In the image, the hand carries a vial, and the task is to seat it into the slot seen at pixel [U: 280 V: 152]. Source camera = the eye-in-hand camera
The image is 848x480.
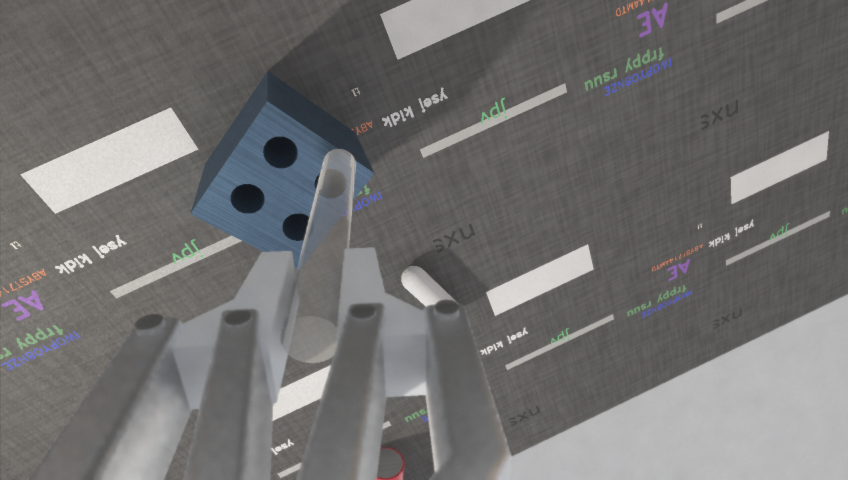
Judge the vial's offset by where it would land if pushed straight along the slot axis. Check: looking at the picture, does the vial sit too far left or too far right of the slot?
Too far right
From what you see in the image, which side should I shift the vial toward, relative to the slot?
The left
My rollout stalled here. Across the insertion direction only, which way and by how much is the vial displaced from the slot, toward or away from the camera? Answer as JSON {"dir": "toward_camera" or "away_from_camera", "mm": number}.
{"dir": "away_from_camera", "mm": 4.4}
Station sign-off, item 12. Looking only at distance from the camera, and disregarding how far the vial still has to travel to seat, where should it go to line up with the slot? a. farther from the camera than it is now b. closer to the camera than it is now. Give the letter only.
b
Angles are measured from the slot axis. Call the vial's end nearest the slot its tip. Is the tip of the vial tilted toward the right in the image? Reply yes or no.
yes
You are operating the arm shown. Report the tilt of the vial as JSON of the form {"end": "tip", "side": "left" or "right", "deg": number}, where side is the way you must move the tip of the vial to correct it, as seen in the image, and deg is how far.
{"end": "tip", "side": "left", "deg": 10}
